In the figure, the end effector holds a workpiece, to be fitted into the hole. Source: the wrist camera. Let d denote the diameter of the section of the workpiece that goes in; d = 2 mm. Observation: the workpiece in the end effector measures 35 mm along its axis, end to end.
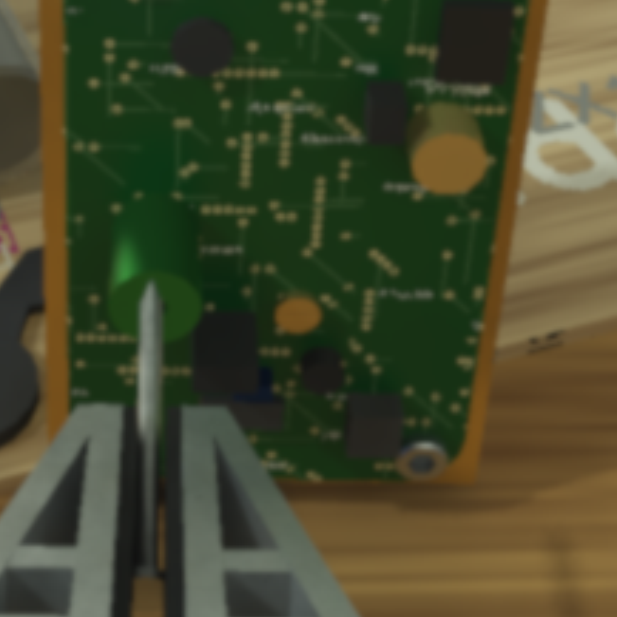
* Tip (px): (152, 280)
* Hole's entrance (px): (155, 308)
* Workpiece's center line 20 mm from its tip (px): (149, 445)
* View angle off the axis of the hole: 42.0°
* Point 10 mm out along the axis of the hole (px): (153, 377)
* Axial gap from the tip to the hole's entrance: 6.3 mm
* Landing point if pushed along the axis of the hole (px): (153, 238)
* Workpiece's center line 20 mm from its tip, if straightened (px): (148, 435)
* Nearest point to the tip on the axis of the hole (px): (154, 351)
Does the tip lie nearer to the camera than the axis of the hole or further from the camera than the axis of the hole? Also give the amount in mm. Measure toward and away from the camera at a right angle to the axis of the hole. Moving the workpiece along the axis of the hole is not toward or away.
9.2 mm nearer
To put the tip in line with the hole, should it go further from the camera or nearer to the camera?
Further
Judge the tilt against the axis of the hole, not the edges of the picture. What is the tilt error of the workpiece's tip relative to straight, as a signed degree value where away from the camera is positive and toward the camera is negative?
-3.6°
